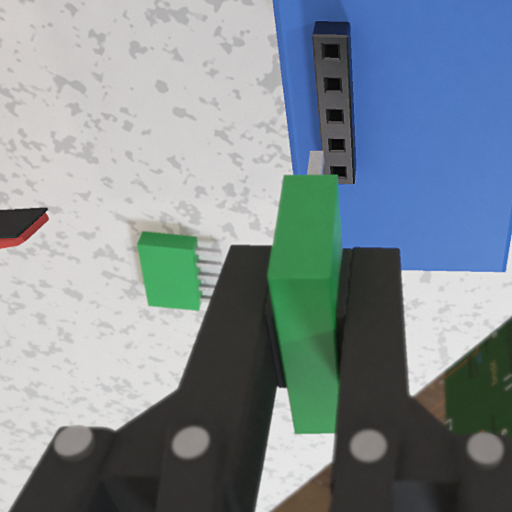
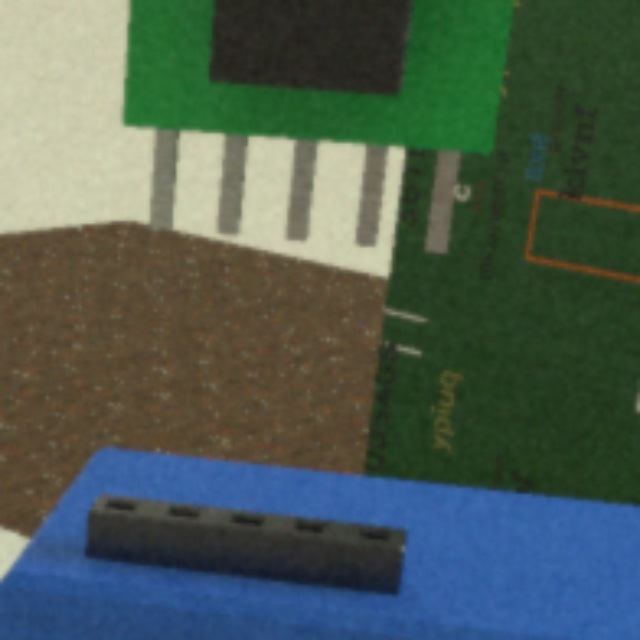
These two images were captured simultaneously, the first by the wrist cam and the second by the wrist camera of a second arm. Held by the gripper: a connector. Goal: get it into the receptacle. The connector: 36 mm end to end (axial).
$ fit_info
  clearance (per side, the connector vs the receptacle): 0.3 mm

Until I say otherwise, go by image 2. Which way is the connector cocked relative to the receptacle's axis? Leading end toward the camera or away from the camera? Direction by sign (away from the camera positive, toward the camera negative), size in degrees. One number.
-2
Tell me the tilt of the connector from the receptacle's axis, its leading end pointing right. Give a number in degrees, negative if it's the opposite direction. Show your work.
Leading end at (296, 239)
10 mm back along its center line: (305, 148)
If it were straight, that would be at (305, 149)
The difference has a component of 0.1 px left
At about 8.86 px/mm, that's 0.1 / 8.86 = 0.0 mm
Its rear end leans asin(0.0 / 10) = 0° that way
Answer: 0
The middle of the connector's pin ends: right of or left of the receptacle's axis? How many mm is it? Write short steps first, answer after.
Leading end at (296, 239), receptacle at (247, 519)
Gap along the axis ≈ 34.4 mm
Pushed straight in, it lands at (266, 520)
Its miss has a component of 19.4 px right
Scale that way ≈ 8.01 px/mm
Offset = 19.4 / 8.01 = 2.4 mm
Answer: Right, 2.4 mm
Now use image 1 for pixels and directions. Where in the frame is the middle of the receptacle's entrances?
(335, 116)
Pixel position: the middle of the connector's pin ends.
(322, 222)
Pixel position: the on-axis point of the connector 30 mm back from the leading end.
(312, 338)
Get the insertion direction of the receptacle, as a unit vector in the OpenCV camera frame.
[0.01, -0.71, 0.71]
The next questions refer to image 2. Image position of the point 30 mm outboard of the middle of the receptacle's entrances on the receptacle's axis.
(271, 276)
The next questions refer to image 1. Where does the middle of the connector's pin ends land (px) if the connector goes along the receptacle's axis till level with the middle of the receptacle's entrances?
(336, 125)
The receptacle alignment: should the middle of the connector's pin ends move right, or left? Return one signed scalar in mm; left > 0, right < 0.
0.7
